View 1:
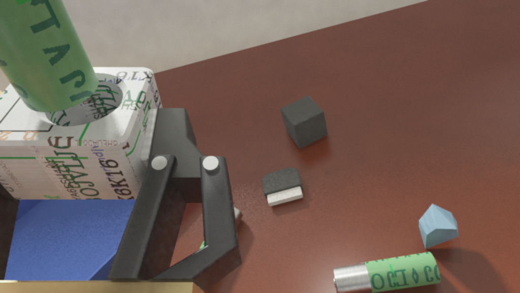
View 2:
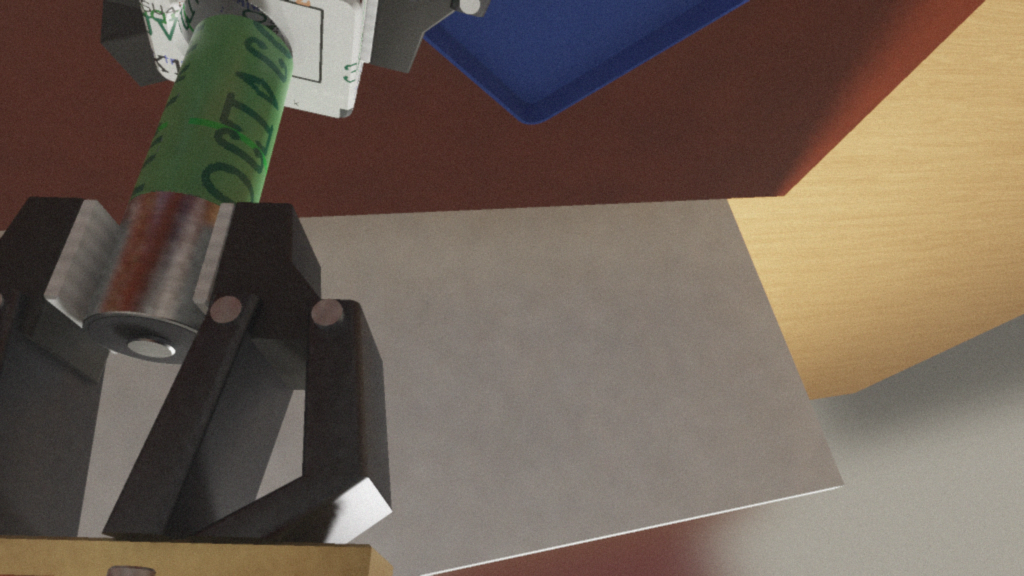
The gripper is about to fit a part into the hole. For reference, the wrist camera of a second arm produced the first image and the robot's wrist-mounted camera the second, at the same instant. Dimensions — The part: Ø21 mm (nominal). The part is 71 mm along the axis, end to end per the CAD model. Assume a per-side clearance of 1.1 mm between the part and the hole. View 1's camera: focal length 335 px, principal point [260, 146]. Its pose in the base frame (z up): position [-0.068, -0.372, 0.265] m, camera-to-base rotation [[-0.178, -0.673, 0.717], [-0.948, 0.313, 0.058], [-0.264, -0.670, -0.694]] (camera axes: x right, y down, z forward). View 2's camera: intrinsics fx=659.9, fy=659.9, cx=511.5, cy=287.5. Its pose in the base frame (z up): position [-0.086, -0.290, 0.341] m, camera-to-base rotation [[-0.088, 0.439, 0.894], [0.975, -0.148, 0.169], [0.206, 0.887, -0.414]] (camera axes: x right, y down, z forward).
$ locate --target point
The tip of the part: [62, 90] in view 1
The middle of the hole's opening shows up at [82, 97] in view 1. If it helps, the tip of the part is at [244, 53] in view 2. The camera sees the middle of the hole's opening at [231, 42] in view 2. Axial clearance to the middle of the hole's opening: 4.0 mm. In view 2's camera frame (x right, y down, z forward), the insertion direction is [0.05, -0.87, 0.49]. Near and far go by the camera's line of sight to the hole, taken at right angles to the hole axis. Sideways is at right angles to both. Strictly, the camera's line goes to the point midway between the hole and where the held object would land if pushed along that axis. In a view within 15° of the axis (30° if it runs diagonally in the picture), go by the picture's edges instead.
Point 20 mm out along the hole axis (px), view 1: [54, 38]
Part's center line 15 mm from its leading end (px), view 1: [37, 45]
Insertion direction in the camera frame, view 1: [0.00, 0.69, 0.72]
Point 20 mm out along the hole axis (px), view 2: [206, 108]
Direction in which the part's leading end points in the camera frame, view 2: [0.02, -0.87, 0.49]
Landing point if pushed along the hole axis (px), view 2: [249, 41]
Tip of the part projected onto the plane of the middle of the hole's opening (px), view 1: [68, 100]
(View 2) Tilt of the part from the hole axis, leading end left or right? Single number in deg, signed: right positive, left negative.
-1
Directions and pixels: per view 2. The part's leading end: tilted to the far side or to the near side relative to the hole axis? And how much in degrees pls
1° to the far side
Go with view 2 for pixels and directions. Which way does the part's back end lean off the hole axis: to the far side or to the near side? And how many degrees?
1° to the near side
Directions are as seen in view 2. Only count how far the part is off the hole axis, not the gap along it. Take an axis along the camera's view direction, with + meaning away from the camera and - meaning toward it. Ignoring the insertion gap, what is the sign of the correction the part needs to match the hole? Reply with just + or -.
+
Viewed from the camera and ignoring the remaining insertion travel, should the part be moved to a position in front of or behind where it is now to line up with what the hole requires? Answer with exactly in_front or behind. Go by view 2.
behind
